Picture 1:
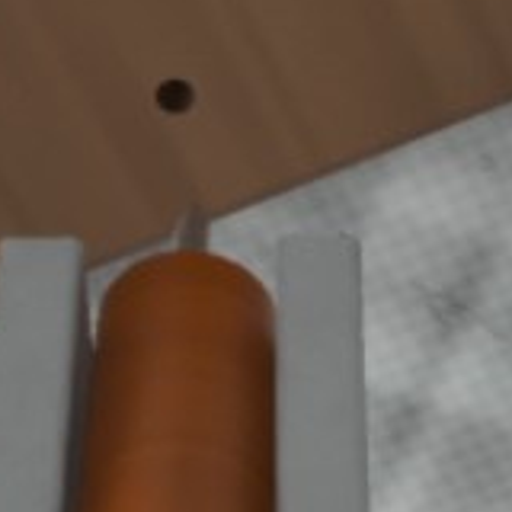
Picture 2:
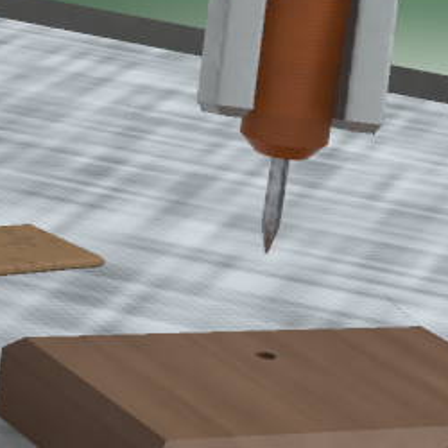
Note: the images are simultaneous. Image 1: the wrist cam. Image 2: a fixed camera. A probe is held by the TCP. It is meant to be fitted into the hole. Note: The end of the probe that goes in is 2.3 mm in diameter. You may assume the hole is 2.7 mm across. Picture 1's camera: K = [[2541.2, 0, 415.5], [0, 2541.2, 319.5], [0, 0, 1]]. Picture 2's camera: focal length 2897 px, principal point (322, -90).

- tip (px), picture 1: (195, 201)
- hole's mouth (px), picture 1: (175, 96)
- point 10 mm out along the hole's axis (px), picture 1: (169, 170)
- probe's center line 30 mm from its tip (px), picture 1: (178, 483)
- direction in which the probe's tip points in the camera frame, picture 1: [-0.04, -0.55, 0.83]
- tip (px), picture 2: (266, 253)
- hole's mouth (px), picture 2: (265, 355)
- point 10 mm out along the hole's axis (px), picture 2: (277, 276)
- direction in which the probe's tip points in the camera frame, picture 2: [-0.15, 0.98, 0.14]
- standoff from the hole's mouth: 12.4 mm
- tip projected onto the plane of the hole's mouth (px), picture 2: (251, 351)
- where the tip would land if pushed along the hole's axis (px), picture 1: (200, 108)
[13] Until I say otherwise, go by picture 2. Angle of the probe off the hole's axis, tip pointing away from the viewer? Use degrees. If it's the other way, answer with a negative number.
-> 0.0
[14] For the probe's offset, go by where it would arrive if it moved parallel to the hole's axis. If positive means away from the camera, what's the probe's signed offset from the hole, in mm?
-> +0.6 mm
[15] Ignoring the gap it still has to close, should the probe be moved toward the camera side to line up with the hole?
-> Yes
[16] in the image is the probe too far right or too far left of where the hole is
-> too far left
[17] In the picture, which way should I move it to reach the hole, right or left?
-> right
